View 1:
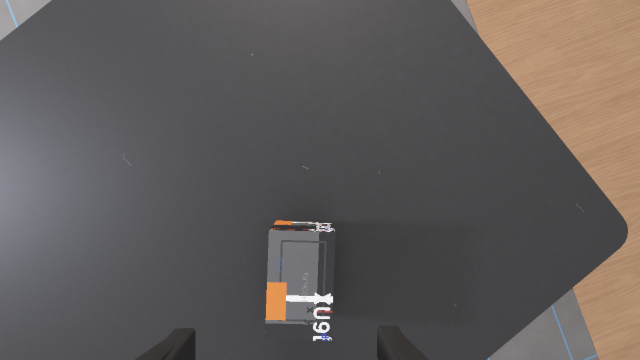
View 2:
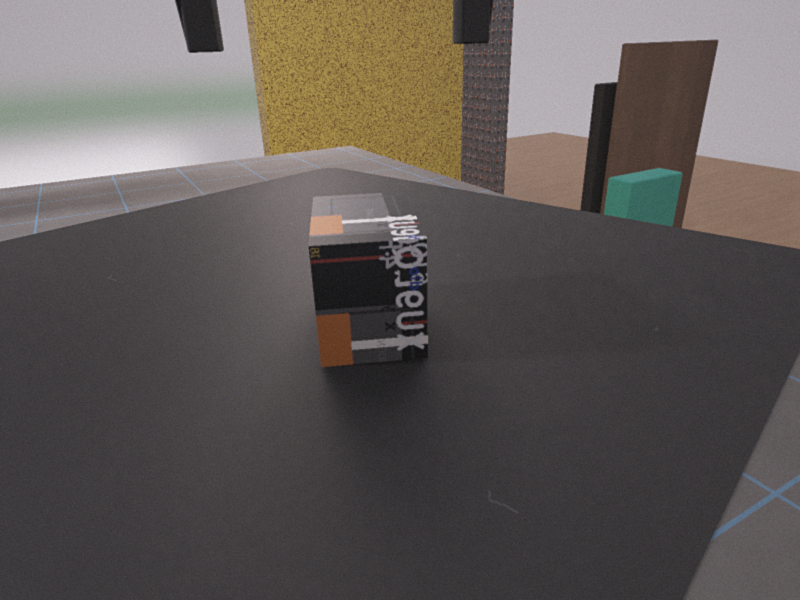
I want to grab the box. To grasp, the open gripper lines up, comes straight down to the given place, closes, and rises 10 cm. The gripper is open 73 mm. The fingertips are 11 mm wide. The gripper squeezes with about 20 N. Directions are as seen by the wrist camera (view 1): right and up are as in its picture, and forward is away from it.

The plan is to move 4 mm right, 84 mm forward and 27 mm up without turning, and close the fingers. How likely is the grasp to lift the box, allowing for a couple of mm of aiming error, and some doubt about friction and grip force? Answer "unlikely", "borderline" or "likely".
likely
